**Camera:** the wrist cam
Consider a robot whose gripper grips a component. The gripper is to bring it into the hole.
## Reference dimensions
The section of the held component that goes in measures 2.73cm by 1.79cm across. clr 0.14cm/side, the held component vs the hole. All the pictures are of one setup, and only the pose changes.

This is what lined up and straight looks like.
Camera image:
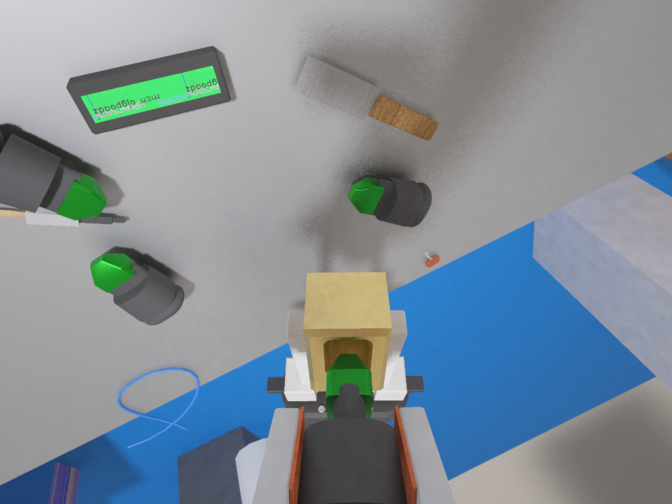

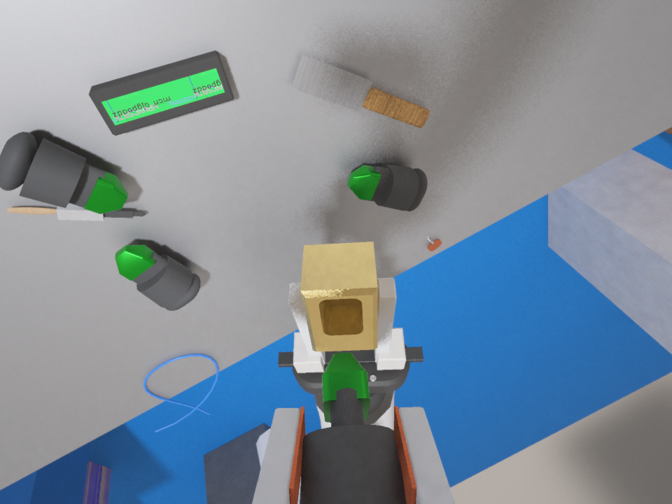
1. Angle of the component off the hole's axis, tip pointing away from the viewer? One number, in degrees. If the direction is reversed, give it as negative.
-6.1

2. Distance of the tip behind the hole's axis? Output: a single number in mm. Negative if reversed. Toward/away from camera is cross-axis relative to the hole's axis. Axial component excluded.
-9.5

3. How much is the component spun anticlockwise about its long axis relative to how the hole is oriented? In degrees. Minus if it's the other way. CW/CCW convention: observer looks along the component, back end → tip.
-3.2

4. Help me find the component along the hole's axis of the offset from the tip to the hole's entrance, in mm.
28.1 mm

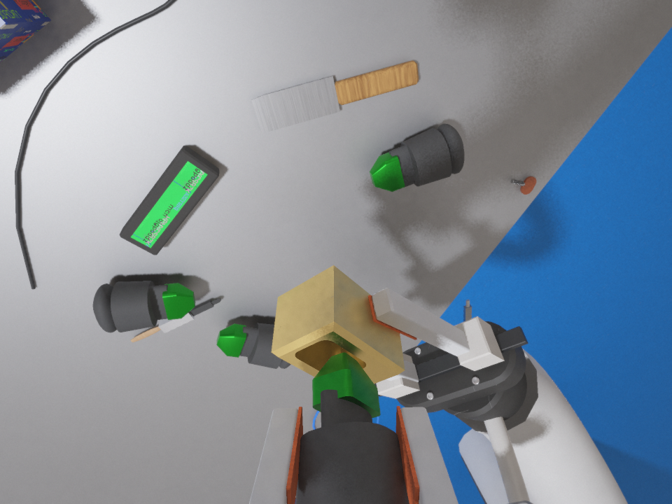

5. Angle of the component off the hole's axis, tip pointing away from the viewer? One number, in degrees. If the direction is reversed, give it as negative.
-3.5

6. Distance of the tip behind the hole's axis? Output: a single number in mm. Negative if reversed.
-4.6

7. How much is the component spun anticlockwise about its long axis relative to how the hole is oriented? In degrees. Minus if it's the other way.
-8.2

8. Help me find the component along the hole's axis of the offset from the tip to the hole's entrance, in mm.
2.2 mm

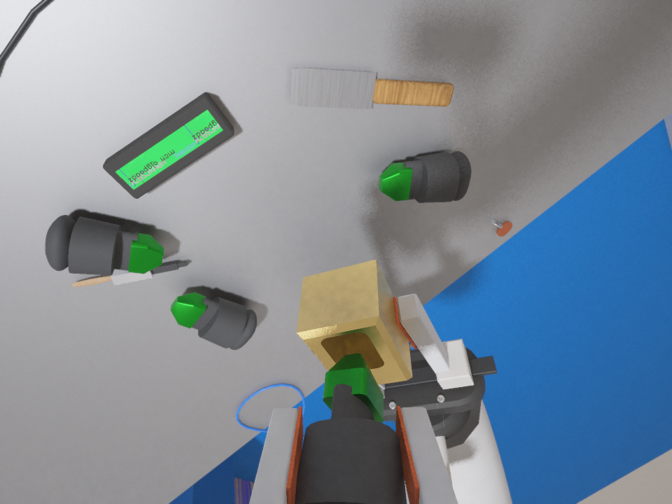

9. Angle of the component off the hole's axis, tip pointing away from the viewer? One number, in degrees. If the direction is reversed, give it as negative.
-0.1

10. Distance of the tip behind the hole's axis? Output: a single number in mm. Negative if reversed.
3.0

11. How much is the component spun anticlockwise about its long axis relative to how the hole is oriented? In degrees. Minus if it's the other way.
-1.2

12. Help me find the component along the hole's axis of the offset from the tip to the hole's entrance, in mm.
1.7 mm

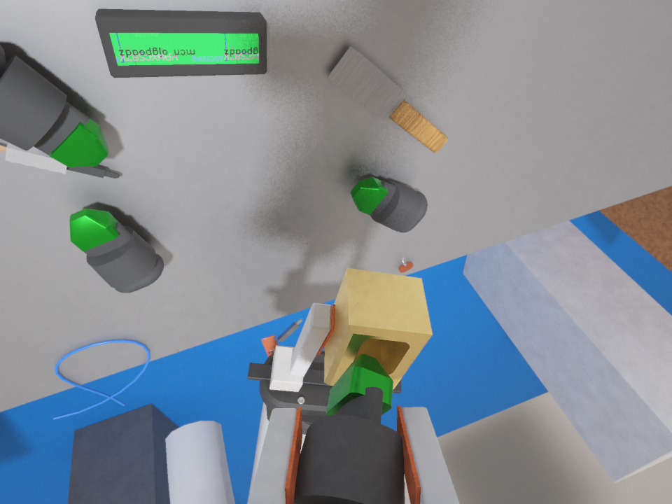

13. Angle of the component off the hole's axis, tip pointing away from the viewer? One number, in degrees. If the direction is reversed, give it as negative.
2.9

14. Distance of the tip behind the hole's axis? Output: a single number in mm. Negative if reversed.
-2.1

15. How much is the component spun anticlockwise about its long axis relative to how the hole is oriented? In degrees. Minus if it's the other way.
-12.0

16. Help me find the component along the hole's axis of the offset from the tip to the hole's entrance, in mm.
2.5 mm

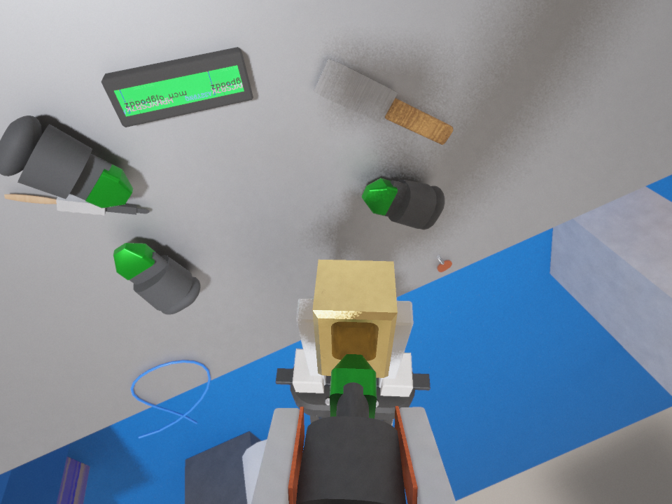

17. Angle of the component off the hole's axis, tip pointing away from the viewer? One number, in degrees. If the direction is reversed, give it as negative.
-0.3

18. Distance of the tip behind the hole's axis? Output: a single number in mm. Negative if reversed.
0.0

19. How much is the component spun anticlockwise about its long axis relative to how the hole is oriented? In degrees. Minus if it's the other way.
0.0

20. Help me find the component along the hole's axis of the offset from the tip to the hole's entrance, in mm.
9.9 mm

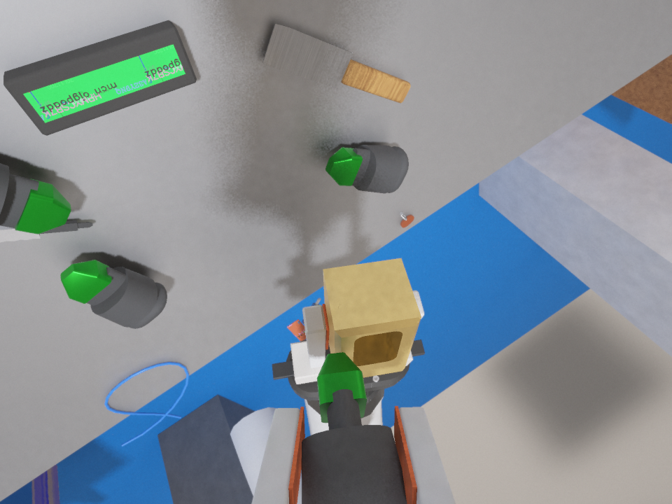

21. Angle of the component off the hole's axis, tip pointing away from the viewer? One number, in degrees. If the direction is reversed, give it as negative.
-0.7

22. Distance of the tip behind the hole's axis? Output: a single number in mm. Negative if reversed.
-4.0

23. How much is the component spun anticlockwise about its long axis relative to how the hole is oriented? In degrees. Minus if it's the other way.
0.0

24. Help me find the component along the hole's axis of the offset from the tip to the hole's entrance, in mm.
1.7 mm

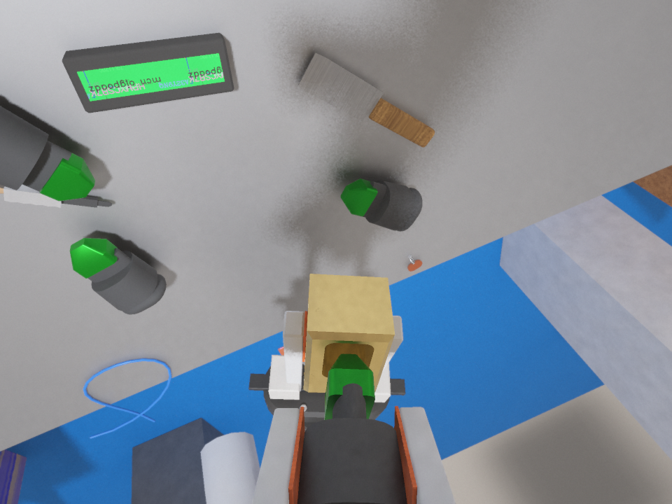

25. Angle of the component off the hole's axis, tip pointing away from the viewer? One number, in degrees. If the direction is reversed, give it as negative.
0.6

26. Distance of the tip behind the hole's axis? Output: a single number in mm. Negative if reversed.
-1.3

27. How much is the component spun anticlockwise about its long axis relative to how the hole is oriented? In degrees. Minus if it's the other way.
0.0

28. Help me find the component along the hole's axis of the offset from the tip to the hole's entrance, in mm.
0.2 mm
